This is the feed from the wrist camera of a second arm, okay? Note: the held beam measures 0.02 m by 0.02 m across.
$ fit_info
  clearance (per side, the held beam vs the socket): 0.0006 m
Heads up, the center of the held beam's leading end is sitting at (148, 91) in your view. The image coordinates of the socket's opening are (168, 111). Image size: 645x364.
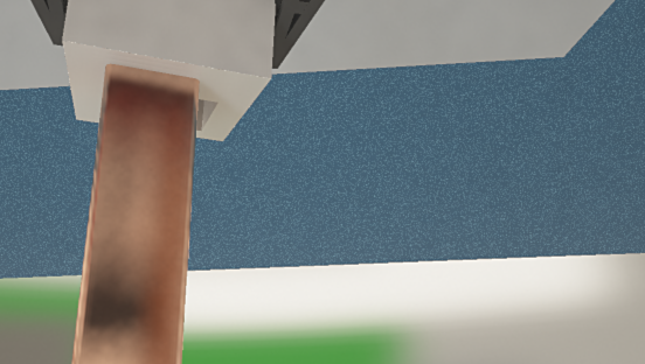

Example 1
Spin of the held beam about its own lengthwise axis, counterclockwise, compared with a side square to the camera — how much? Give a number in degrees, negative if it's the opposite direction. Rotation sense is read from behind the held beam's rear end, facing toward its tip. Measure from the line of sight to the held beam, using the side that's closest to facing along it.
-4
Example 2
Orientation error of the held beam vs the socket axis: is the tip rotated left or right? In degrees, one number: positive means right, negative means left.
-1
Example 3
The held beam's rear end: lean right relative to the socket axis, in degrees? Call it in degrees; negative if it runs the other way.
1
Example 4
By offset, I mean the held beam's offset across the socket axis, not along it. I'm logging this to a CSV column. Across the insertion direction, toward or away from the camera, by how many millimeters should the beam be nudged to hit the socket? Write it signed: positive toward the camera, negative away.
-12.0
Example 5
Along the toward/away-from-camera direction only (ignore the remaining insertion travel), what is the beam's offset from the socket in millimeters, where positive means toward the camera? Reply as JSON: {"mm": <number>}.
{"mm": 12.0}
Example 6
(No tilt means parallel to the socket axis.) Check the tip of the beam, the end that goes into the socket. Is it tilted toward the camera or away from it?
Away from it
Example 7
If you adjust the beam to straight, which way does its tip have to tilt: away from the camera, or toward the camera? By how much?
Toward the camera, 2 degrees
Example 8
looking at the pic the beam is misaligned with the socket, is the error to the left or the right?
to the left
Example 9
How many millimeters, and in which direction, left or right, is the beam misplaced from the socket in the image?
5.2 mm, left
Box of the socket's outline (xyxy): [125, 87, 218, 131]
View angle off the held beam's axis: 64°
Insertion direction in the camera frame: [0.07, -0.98, 0.20]
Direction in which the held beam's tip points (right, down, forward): [0.05, -0.97, 0.23]
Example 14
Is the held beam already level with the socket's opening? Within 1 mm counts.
Yes
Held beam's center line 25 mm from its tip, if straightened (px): (137, 197)
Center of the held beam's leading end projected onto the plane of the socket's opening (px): (149, 89)
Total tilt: 2°
